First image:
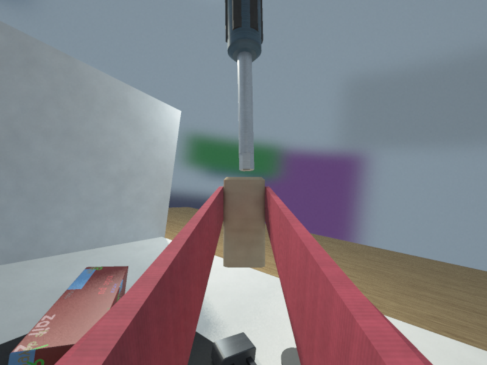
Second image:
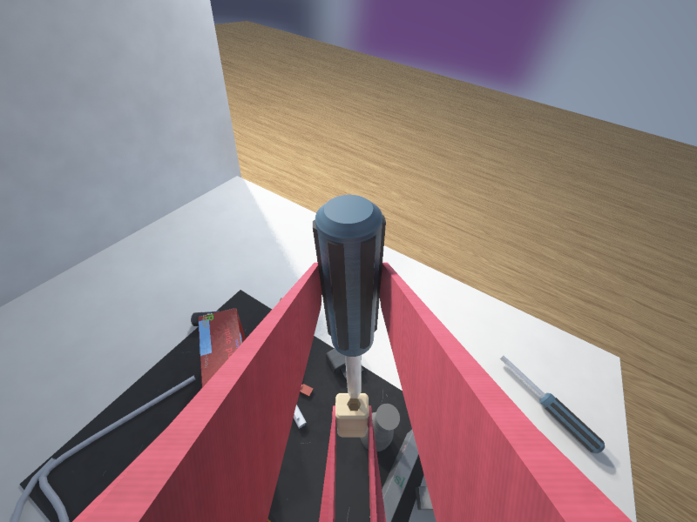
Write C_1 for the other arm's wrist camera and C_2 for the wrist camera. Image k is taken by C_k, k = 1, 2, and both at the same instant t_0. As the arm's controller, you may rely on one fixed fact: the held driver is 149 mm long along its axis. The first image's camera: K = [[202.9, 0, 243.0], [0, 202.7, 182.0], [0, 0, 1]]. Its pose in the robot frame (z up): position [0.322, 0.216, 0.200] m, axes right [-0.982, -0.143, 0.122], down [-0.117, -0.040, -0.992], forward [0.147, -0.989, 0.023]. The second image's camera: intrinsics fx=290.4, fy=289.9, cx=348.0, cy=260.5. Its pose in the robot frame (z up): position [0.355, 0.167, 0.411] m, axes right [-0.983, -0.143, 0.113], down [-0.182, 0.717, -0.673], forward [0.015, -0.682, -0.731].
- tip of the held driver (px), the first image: (246, 170)
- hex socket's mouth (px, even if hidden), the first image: (246, 177)
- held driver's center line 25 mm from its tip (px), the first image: (245, 129)
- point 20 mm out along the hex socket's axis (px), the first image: (246, 142)
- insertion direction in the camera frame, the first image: [0.00, 1.00, -0.05]
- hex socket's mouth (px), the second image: (354, 404)
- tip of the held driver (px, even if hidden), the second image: (354, 392)
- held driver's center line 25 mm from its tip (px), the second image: (353, 377)
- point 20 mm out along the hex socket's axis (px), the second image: (354, 393)
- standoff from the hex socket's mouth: 5 mm
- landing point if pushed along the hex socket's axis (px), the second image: (354, 395)
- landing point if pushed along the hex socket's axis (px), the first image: (246, 178)

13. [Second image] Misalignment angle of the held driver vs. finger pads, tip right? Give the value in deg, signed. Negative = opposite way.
+1

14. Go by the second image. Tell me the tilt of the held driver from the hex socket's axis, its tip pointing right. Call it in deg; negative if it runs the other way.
+1

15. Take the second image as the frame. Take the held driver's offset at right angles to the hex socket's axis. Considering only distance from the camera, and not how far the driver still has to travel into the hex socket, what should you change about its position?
Move it closer to the camera

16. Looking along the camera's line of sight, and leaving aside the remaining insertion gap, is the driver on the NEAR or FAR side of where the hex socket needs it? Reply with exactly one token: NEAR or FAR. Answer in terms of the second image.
FAR
